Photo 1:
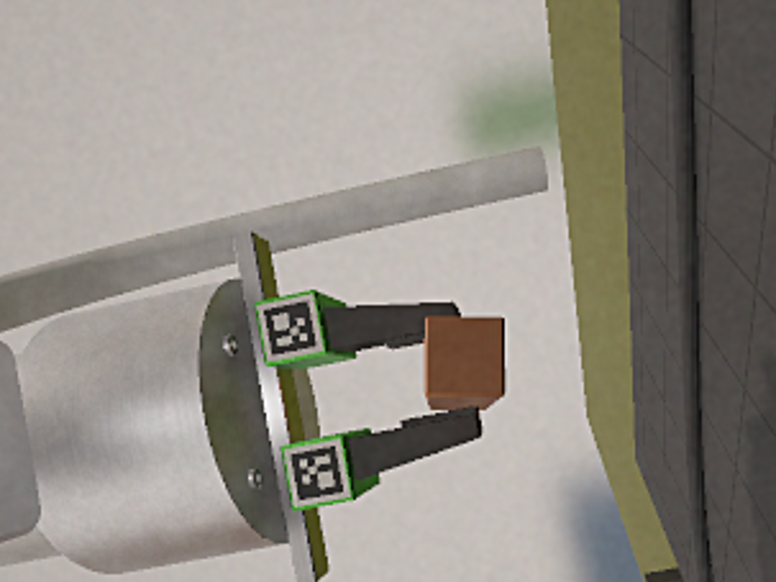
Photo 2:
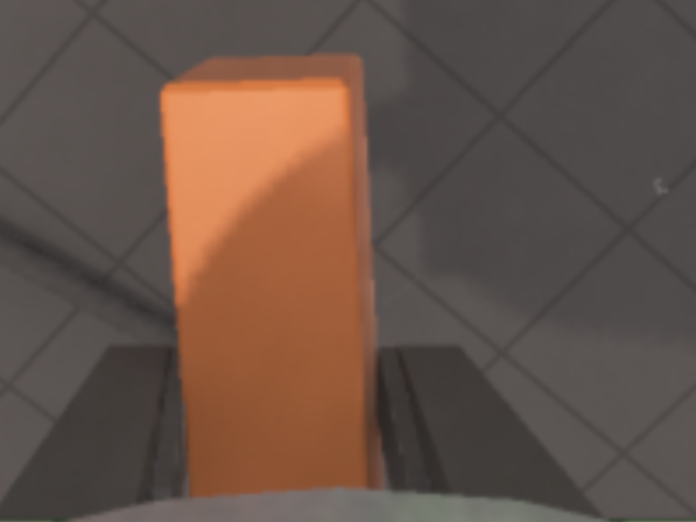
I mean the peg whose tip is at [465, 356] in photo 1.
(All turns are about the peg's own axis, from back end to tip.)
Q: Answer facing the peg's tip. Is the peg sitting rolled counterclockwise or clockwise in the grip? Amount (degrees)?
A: clockwise, 11 degrees
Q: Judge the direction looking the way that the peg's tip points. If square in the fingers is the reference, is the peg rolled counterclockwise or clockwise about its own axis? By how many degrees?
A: counterclockwise, 11 degrees
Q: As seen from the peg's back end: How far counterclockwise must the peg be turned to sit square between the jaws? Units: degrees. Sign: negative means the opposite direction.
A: -11
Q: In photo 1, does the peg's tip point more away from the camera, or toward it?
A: toward
